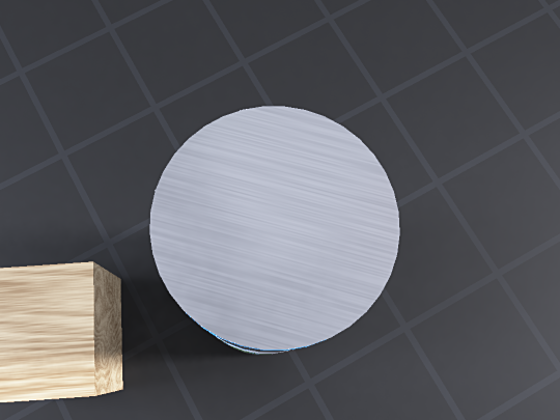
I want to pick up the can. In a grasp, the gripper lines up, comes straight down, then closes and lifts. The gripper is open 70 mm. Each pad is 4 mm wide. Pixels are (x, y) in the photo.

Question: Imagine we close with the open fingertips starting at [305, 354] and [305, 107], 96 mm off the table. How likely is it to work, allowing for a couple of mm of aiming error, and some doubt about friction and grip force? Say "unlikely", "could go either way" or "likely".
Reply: could go either way
